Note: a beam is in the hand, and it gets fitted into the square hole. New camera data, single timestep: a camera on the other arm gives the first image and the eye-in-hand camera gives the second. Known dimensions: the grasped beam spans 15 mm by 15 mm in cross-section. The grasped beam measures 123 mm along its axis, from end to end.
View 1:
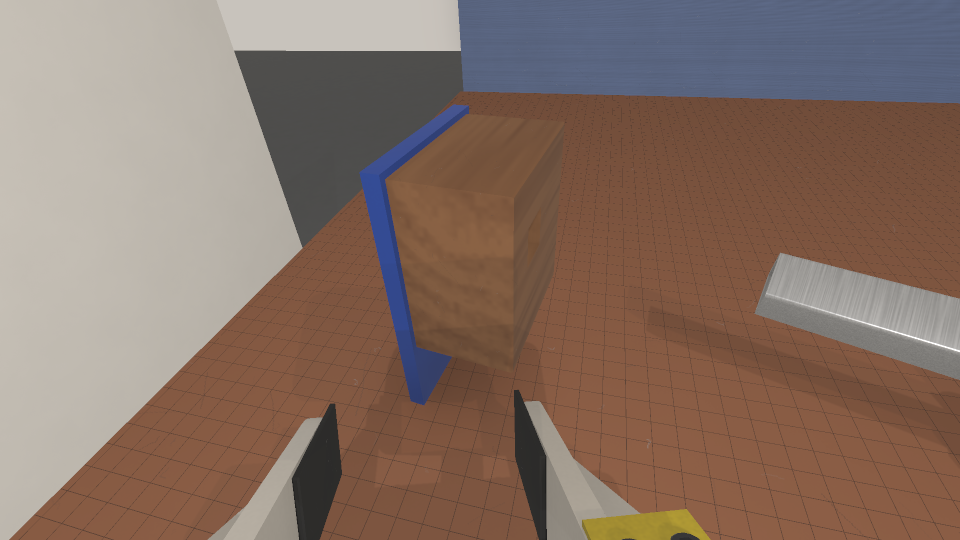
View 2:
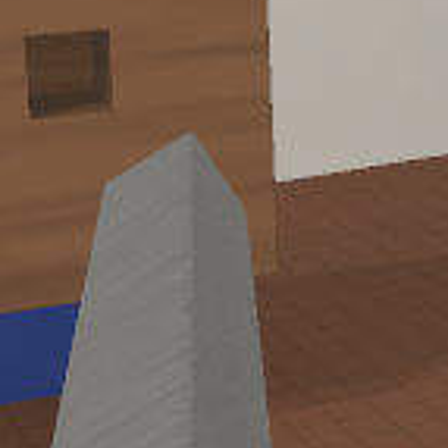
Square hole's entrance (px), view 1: (534, 237)
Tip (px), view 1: (766, 284)
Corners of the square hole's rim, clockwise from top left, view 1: (541, 206), (539, 244), (527, 268), (528, 229)
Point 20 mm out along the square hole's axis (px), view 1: (594, 247)
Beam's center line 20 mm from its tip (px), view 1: (849, 307)
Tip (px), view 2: (175, 201)
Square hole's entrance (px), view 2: (69, 74)
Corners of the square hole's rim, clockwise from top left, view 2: (23, 36), (108, 29), (113, 110), (29, 119)
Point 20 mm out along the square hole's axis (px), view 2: (88, 96)
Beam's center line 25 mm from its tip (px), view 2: (173, 258)
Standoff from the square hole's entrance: 70.8 mm
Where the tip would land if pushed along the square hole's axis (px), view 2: (89, 99)
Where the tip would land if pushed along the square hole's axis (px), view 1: (536, 244)

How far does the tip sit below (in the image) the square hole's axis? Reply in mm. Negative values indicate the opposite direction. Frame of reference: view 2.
+4.9

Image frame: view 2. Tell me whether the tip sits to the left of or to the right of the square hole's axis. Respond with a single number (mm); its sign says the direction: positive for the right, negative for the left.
+3.6

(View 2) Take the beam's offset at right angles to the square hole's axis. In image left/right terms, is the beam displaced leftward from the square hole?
No

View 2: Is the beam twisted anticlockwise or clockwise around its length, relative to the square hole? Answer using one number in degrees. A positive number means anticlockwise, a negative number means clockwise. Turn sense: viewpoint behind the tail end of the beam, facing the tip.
+29

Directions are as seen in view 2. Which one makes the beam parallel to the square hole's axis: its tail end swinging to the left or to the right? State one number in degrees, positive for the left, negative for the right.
-13

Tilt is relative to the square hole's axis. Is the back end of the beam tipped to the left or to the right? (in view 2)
left

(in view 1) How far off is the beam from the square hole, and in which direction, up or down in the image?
2.3 mm down

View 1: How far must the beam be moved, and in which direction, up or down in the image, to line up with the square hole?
2.3 mm up

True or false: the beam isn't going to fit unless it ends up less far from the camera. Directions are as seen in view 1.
True

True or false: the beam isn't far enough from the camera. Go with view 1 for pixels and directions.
False
